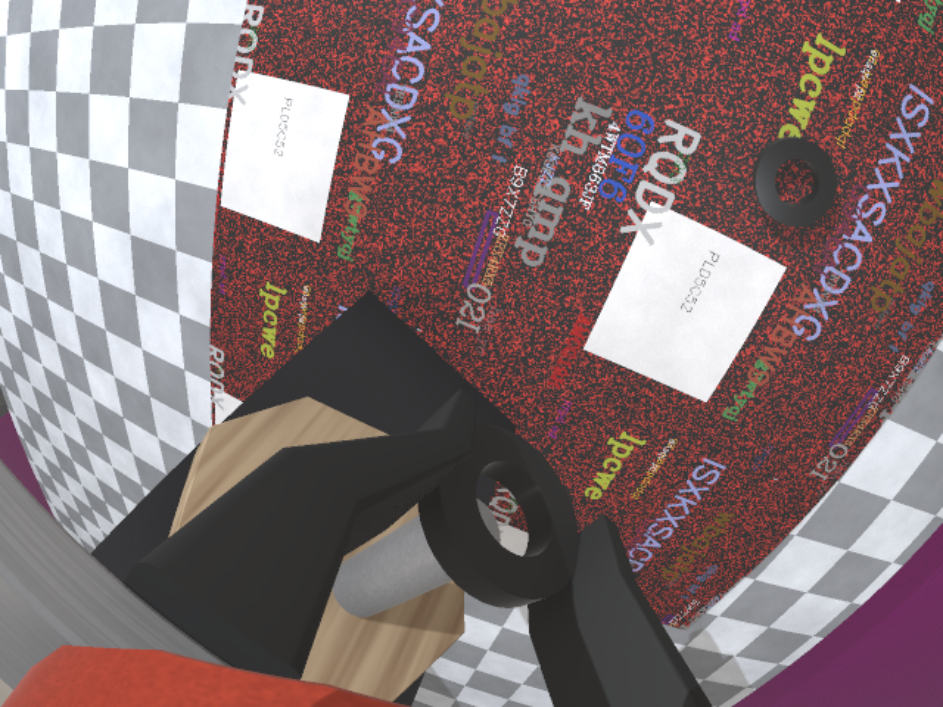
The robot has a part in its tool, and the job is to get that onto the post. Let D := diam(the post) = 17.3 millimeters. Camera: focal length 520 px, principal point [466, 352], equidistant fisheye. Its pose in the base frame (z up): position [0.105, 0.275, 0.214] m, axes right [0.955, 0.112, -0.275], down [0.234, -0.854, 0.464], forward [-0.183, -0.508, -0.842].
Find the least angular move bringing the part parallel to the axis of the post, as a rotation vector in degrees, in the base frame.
[-2, 1, 1]
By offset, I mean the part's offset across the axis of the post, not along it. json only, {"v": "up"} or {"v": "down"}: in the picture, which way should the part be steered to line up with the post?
{"v": "up"}
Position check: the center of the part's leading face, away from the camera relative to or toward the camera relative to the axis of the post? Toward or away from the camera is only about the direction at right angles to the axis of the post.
toward
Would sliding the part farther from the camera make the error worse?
No
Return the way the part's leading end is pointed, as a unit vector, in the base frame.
[-0.58, -0.82, -0.03]
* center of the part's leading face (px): [492, 520]
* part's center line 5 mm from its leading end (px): [510, 511]
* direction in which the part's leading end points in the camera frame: [-0.63, 0.55, 0.55]
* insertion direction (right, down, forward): [-0.63, 0.57, 0.52]
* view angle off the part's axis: 49 degrees
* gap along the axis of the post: 9 mm
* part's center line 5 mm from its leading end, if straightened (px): [509, 510]
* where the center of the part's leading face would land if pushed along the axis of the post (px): [462, 537]
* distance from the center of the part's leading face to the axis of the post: 5 mm
